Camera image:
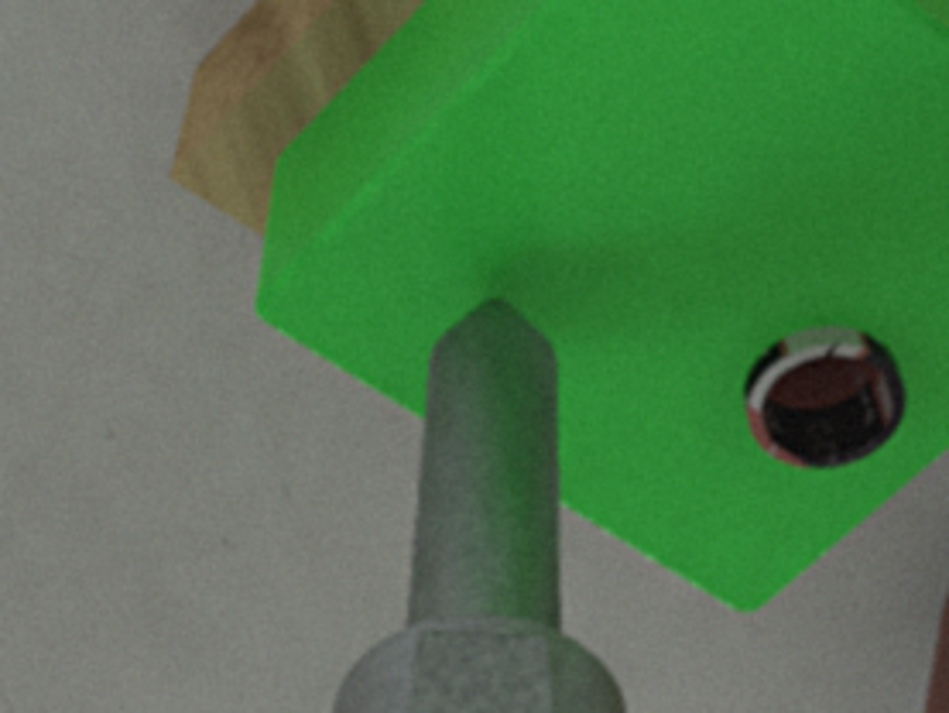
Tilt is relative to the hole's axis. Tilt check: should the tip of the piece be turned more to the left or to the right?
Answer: left

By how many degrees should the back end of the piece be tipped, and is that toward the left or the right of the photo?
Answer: 3°, toward the right.

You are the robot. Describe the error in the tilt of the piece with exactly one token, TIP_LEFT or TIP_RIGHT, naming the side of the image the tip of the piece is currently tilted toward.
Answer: TIP_RIGHT

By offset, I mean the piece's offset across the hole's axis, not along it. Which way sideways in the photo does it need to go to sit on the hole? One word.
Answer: right

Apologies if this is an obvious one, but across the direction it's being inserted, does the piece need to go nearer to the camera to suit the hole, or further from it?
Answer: further
